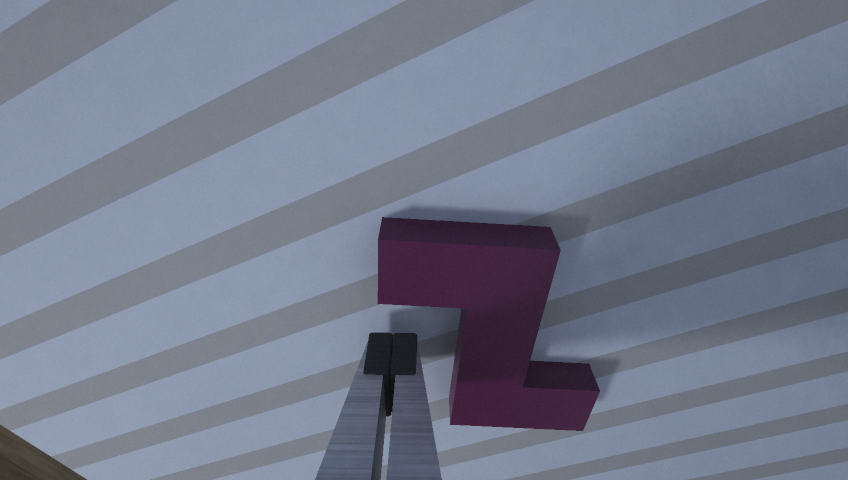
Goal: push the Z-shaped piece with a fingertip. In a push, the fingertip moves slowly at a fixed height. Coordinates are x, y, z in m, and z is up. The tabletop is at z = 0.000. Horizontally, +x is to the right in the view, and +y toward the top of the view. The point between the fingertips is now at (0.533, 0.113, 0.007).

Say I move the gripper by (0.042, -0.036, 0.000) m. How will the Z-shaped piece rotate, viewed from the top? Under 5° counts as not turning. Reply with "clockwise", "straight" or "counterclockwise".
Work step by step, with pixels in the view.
The push goes from (394, 354) to (512, 425).
In the view, it goes mostly right.
The center of mass is at (494, 336).
The push's line passes below the center of mass.
Pushing right, below the center of mass, turns it counterclockwise.
Answer: counterclockwise

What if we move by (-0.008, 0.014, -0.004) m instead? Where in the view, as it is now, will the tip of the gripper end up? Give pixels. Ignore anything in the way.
(368, 312)

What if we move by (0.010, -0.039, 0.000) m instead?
(424, 429)
